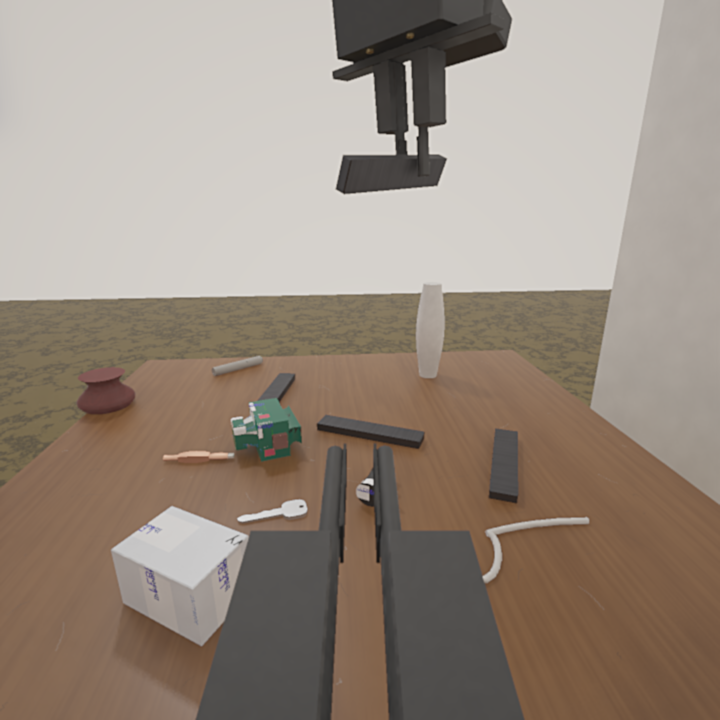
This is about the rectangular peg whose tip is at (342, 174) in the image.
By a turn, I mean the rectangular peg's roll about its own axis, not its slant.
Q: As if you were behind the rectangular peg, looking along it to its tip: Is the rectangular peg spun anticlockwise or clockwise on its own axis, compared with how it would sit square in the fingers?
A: Anticlockwise
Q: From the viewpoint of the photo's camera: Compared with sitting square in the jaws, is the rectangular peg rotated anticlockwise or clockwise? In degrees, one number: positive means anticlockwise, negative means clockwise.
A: -27
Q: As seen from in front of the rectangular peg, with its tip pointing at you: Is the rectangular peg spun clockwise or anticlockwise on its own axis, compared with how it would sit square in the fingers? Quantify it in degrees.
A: Clockwise, 27 degrees
